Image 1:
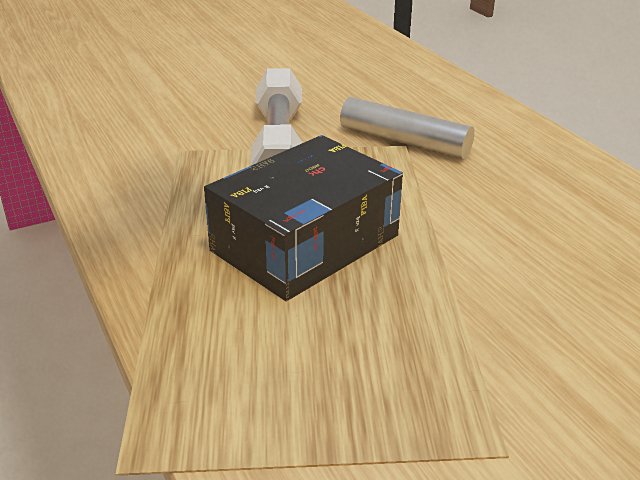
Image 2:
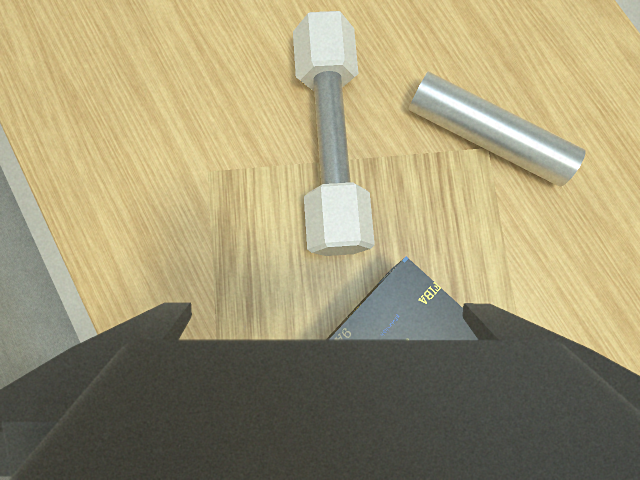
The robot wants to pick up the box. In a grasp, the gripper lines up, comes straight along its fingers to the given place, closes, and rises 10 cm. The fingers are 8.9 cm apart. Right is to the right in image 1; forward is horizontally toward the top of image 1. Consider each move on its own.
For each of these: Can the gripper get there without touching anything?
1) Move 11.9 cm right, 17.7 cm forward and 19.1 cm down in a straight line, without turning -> Yes.
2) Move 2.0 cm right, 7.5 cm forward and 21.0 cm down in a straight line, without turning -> Yes.
